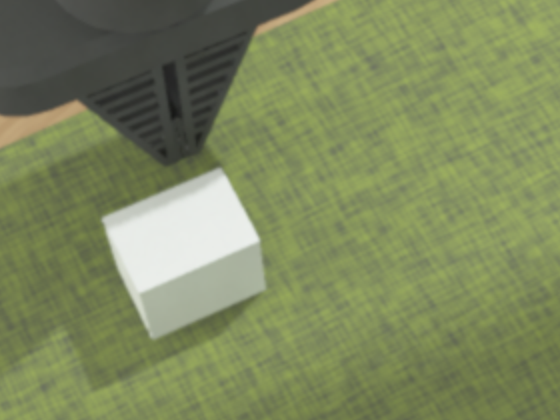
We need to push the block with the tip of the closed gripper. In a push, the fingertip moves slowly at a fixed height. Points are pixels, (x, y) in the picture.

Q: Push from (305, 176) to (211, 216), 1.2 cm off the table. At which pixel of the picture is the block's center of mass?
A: (186, 254)

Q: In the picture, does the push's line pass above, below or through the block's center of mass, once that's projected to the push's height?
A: Above it

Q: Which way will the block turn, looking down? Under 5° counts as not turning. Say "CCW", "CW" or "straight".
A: CCW
